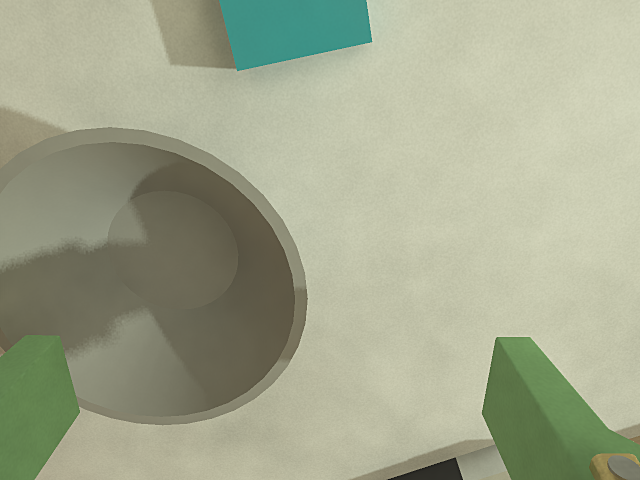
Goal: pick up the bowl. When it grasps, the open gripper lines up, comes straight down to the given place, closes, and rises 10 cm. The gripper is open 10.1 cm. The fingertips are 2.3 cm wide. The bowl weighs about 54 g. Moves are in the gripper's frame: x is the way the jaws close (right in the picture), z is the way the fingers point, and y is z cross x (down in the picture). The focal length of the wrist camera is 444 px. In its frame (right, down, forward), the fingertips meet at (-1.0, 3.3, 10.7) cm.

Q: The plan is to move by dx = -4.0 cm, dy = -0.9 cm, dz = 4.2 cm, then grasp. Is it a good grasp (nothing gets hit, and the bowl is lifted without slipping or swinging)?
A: Yes
